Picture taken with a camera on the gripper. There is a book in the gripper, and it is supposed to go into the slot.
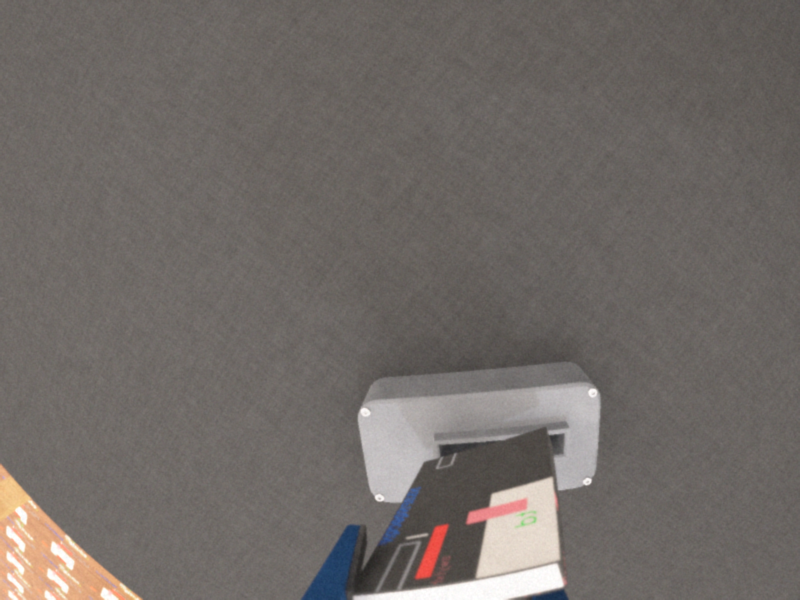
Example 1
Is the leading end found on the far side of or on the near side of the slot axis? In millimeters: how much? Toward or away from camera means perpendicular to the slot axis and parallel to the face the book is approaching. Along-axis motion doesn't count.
6.6 mm to the near side
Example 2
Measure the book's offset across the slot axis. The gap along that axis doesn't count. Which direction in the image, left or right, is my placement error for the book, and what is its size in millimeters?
Left, 8.0 mm
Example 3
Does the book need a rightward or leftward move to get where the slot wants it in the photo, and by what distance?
Rightward, 8.0 mm
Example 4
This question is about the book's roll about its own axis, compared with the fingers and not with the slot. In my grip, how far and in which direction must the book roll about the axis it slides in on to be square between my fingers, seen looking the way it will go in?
23° clockwise
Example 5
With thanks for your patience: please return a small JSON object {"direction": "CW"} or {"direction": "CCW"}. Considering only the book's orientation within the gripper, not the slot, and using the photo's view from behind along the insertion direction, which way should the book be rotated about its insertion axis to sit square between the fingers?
{"direction": "CW"}
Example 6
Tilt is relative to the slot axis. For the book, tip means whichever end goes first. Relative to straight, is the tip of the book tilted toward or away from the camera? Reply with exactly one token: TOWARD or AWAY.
AWAY
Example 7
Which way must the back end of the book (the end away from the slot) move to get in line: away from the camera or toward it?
Away from the camera
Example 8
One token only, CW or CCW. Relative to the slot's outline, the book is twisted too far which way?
CCW
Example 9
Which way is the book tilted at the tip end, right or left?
Right
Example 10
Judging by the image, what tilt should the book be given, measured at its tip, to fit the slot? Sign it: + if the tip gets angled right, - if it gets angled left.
-7°
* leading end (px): [487, 454]
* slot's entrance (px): [503, 451]
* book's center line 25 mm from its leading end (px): [482, 477]
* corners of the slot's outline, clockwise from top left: [438, 445], [565, 433], [564, 455], [440, 466]
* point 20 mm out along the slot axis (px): [507, 472]
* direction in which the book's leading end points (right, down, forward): [0.27, -0.07, 0.96]
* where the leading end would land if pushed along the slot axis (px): [485, 443]
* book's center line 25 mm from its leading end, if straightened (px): [490, 484]
